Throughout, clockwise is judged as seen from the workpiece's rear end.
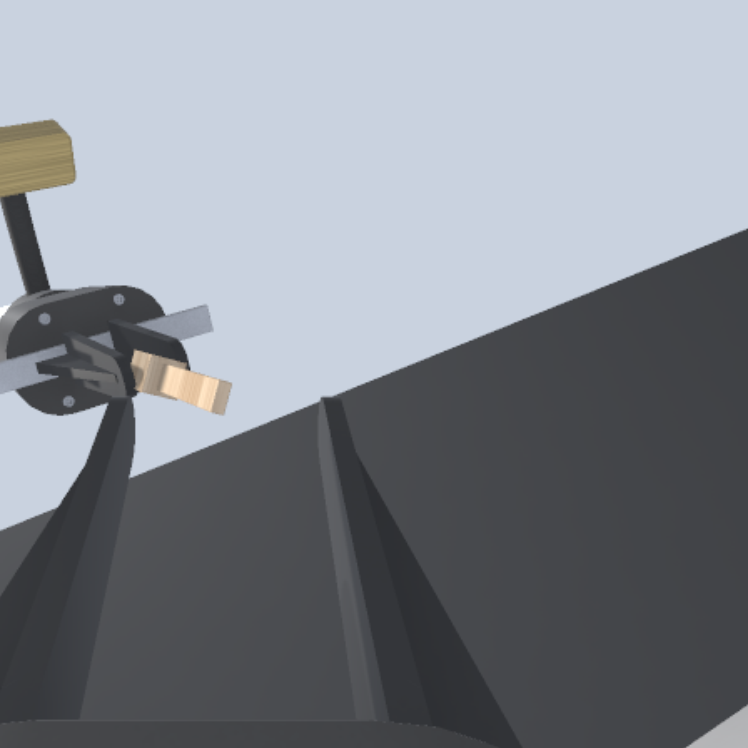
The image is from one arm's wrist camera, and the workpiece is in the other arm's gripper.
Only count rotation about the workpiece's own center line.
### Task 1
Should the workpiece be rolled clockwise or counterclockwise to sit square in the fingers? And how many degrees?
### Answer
30.2° clockwise
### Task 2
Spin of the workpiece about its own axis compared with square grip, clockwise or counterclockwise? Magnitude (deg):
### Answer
30.2° counterclockwise
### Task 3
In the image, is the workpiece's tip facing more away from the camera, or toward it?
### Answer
Toward
